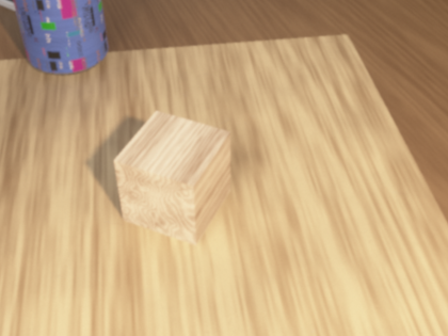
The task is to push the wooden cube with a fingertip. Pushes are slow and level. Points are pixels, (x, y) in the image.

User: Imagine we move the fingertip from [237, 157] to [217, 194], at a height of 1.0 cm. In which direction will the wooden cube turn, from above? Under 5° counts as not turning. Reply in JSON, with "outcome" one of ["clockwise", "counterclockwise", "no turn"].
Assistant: {"outcome": "clockwise"}

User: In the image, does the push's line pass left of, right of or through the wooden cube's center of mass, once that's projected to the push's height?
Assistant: Right of it

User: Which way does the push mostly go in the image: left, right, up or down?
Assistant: down
